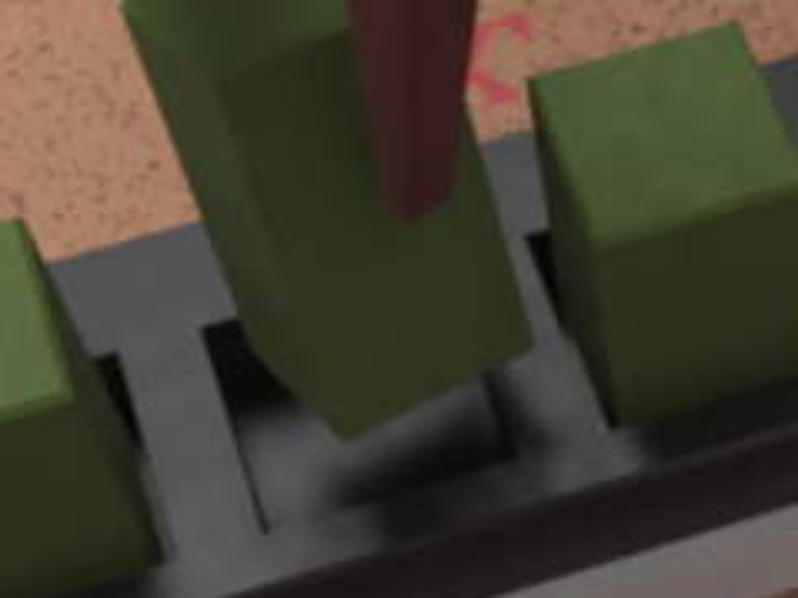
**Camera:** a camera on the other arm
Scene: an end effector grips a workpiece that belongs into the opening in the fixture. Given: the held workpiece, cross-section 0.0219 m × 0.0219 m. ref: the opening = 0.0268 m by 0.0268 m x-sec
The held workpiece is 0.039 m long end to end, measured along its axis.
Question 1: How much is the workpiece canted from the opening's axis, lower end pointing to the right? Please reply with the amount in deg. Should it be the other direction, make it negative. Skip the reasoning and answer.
+2
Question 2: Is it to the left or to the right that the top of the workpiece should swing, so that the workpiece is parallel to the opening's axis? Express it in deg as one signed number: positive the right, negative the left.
+2
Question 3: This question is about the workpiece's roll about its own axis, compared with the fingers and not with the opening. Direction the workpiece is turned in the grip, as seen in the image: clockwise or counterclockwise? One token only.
clockwise
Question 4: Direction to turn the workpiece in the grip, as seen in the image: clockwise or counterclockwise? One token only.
counterclockwise
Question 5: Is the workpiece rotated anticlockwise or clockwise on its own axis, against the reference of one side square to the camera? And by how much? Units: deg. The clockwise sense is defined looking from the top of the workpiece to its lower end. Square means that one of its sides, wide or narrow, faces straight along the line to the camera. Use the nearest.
anticlockwise, 17 degrees
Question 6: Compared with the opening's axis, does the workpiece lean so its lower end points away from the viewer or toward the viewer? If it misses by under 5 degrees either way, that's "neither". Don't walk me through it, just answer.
toward
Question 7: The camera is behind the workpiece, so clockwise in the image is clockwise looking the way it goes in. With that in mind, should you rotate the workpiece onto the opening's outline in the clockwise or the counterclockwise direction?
Rotate it in the clockwise direction.
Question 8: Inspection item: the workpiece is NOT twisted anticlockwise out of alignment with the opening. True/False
False
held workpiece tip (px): (393, 354)
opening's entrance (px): (357, 391)
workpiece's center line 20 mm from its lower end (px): (335, 179)
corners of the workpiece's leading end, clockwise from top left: (263, 356), (436, 273), (528, 352), (348, 441)
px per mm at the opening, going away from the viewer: 8.0
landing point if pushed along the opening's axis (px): (402, 385)
